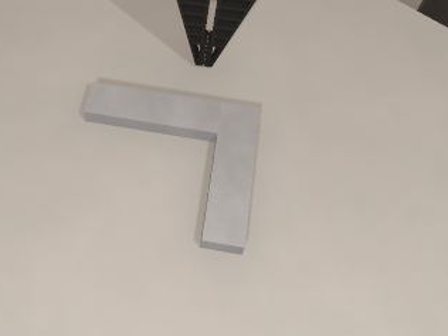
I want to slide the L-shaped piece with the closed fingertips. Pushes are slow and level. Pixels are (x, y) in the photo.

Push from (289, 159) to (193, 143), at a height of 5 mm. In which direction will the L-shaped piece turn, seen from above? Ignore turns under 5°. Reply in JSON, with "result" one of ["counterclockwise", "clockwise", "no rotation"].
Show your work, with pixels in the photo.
In the photo, it goes mostly left.
The center of mass is at (193, 144).
The push's line passes through the center of mass.
Pushing left, through the center of mass, slides it with almost no turn.
Answer: {"result": "no rotation"}
